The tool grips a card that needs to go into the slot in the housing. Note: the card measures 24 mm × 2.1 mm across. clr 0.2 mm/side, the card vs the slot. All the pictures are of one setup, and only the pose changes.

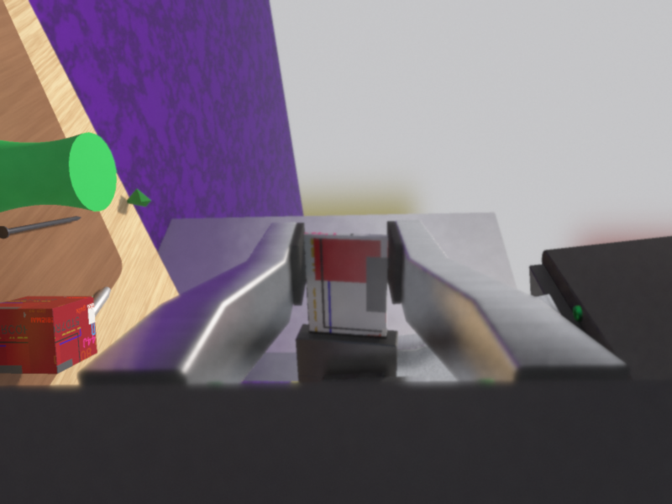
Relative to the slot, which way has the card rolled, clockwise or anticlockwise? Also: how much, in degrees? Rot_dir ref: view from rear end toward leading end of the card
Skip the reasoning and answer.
0°
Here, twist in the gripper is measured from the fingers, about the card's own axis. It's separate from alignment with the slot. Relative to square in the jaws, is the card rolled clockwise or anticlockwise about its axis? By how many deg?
9° clockwise
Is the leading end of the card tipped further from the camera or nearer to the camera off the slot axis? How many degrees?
0°
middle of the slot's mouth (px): x=347, y=333
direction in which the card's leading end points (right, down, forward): [0.03, 0.93, 0.37]
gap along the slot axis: 0.7 mm

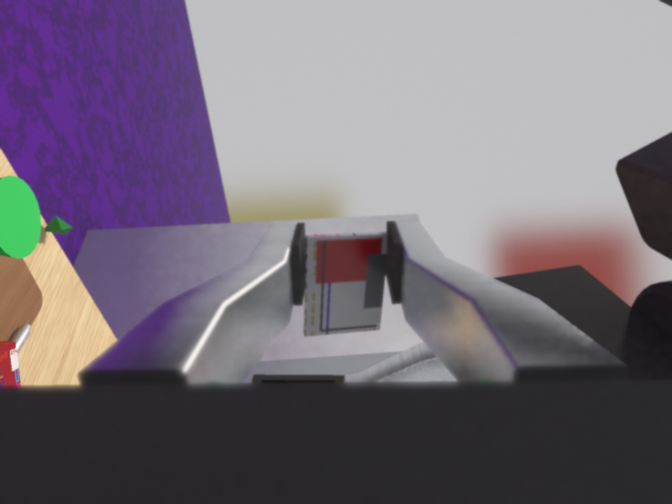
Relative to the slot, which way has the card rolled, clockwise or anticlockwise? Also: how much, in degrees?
15° anticlockwise
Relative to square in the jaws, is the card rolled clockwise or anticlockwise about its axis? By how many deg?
15° anticlockwise
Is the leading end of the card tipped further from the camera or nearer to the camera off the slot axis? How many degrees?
0°
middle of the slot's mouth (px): x=298, y=382
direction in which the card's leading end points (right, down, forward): [-0.05, 0.93, 0.38]
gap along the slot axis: 19.3 mm

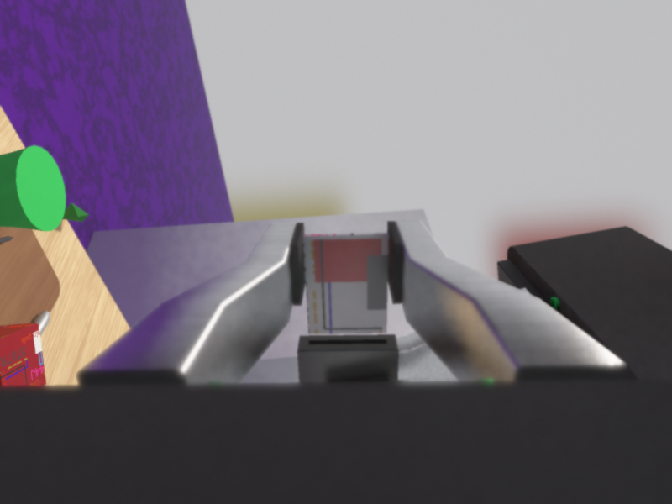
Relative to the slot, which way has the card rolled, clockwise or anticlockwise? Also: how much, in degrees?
0°
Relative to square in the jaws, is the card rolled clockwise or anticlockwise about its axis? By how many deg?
0°
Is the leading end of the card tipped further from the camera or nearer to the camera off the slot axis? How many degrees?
0°
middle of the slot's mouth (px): x=347, y=341
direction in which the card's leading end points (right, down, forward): [0.03, 0.93, 0.37]
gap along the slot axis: 3.6 mm

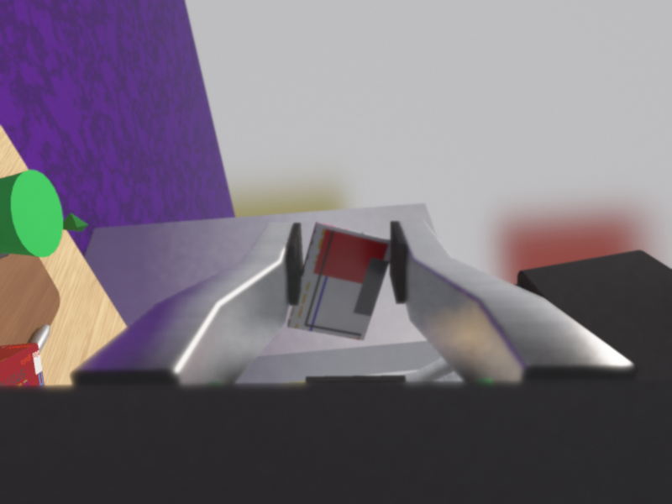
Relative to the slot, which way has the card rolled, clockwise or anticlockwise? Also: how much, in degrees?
12° anticlockwise
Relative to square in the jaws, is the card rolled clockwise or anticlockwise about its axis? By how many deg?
14° anticlockwise
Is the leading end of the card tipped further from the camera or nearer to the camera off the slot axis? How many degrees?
10° nearer
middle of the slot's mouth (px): x=355, y=384
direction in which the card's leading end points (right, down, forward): [-0.28, 0.94, 0.22]
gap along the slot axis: 14.8 mm
